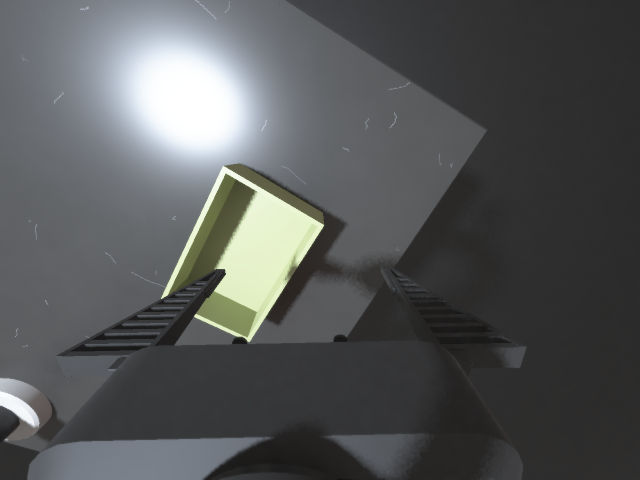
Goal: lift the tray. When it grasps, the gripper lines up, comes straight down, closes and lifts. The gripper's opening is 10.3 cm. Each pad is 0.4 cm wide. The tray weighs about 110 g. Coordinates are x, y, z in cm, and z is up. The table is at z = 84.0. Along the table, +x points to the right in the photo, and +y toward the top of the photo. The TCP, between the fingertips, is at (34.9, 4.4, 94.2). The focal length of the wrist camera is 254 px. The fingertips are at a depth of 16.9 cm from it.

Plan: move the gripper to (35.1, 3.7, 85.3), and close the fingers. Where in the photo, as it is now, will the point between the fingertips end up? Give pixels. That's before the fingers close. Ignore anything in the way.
(310, 237)

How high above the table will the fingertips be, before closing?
1.3 cm

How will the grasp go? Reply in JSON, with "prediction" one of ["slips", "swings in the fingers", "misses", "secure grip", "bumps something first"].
{"prediction": "swings in the fingers"}

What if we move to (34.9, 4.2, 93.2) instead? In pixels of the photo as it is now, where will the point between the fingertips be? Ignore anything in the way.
(304, 267)

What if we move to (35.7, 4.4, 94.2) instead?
(316, 270)
